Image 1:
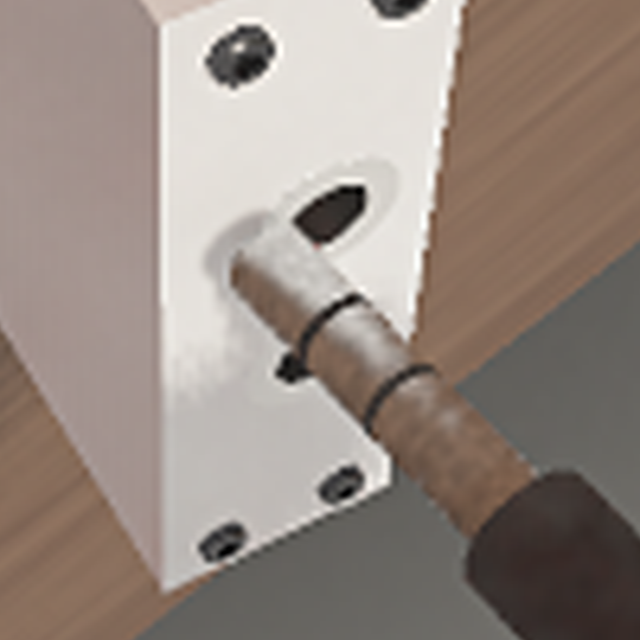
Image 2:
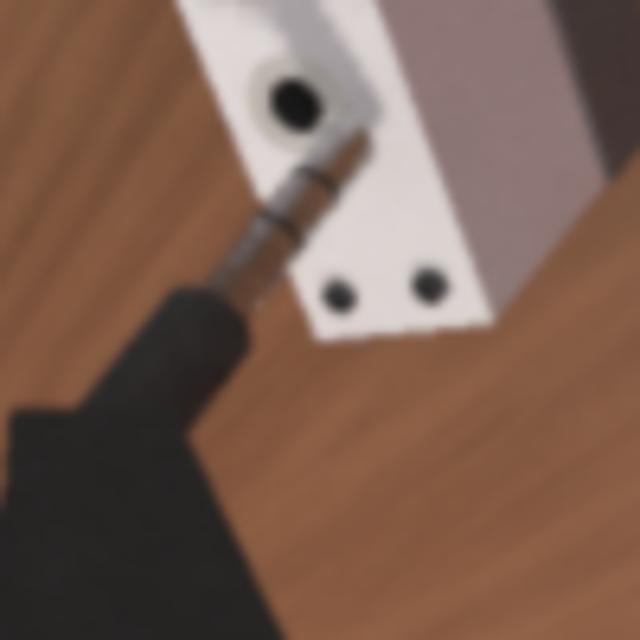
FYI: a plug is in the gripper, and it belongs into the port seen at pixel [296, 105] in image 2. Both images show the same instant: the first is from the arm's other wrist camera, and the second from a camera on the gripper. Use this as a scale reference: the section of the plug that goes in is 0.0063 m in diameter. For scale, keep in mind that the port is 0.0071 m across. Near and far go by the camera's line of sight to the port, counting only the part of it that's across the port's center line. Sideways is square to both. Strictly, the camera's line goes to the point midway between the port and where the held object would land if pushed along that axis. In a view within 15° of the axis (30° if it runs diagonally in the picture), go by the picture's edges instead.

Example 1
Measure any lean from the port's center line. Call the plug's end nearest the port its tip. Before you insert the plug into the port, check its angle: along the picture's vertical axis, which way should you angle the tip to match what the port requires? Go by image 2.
Down

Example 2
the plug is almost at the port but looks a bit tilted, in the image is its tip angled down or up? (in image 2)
its tip is angled up.

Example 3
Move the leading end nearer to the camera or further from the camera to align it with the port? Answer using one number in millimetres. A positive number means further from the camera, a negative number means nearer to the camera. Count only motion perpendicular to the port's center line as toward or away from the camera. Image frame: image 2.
4.8

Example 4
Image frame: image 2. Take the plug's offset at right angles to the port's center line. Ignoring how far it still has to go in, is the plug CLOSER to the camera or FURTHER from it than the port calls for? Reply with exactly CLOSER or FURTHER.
CLOSER

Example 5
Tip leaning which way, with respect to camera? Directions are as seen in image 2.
Toward the camera.

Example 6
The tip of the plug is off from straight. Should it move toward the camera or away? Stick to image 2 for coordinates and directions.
away

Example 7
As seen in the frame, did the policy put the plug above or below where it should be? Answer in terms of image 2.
Below

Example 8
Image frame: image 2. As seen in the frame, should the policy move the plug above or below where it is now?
Above
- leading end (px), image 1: [258, 253]
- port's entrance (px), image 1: [326, 217]
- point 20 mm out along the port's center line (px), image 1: [470, 430]
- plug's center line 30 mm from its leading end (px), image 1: [525, 530]
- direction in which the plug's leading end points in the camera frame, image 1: [-0.62, -0.67, 0.40]
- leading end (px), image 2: [354, 137]
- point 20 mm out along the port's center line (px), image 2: [202, 191]
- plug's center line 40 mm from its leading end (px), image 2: [155, 391]
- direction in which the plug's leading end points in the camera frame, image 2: [0.59, -0.69, 0.41]
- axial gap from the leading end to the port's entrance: 2.7 mm
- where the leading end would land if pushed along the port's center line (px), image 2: [365, 126]
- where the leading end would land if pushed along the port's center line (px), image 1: [239, 224]
